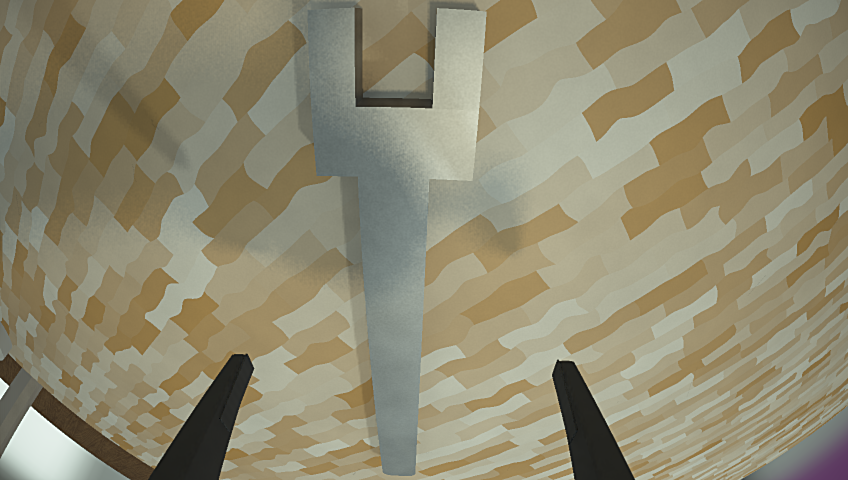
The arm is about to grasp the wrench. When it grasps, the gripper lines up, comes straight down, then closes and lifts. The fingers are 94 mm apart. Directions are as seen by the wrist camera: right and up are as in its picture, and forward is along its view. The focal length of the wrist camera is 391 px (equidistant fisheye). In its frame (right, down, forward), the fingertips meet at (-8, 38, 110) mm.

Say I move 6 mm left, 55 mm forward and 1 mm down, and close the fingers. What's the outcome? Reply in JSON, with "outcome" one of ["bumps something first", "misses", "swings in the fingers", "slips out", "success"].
{"outcome": "success"}

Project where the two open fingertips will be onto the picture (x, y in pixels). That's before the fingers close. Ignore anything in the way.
(289, 328) and (500, 332)
